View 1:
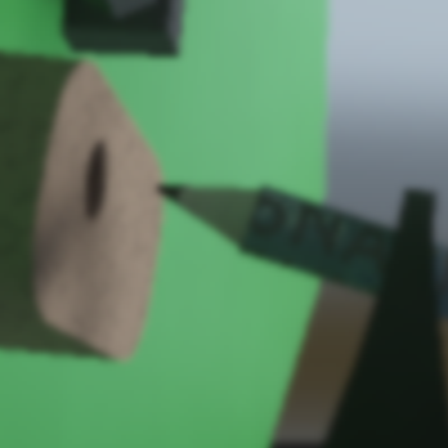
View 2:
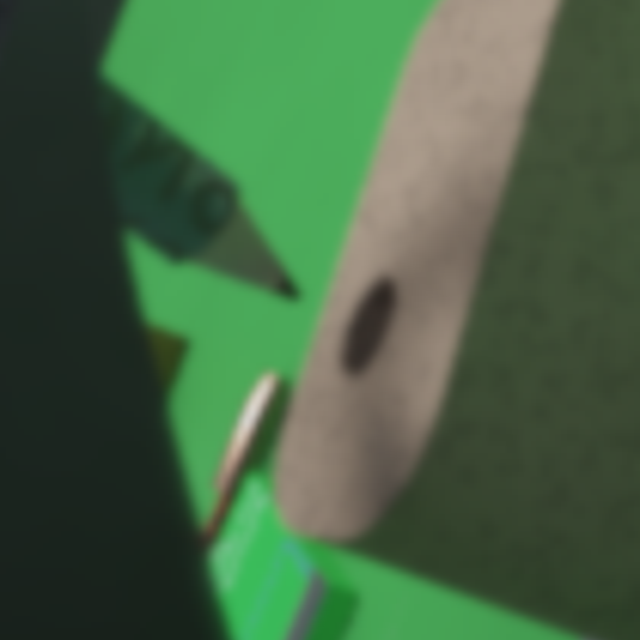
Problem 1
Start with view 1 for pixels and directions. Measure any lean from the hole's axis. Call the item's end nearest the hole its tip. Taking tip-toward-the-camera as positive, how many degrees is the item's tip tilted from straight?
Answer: 9 degrees
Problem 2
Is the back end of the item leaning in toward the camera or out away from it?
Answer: away
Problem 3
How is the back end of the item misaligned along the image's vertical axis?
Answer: Tilted down
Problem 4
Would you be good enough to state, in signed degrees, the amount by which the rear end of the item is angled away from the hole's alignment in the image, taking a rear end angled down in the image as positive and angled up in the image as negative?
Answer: +13°
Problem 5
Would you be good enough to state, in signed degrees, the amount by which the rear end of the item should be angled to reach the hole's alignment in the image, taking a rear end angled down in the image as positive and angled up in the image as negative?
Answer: -13°
